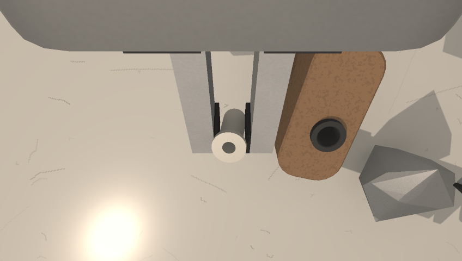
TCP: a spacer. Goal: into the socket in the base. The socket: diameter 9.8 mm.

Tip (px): (234, 118)
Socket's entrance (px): (328, 137)
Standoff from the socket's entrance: 2.4 mm
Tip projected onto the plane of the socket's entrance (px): (234, 116)
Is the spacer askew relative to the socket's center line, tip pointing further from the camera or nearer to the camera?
Further
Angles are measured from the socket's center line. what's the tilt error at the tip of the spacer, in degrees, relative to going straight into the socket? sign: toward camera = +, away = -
-2°
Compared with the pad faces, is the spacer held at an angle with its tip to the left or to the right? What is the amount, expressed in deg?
Right, 5°
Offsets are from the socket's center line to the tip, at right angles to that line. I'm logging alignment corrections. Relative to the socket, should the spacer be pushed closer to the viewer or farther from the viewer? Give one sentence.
It should be pushed farther from the viewer.
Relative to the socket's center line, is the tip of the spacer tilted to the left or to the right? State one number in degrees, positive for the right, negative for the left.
5
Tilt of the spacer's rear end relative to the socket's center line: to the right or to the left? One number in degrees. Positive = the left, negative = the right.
5
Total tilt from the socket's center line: 5°
